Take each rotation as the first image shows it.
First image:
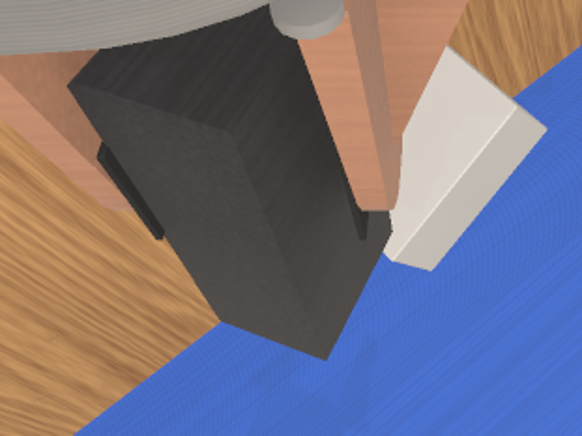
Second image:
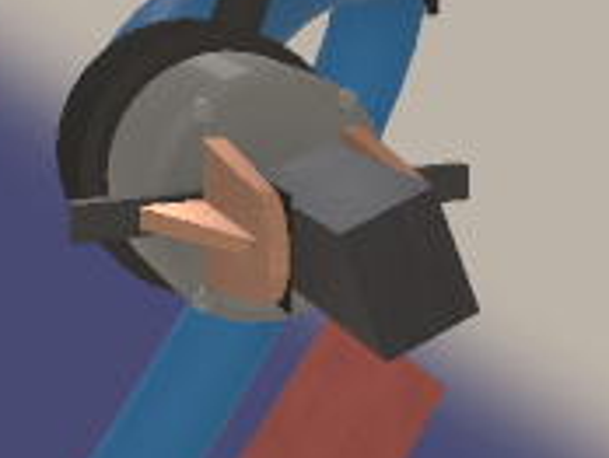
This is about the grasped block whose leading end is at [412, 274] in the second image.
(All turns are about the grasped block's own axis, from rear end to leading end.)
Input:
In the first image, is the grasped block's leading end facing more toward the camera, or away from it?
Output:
away
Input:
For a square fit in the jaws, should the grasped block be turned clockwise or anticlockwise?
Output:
anticlockwise
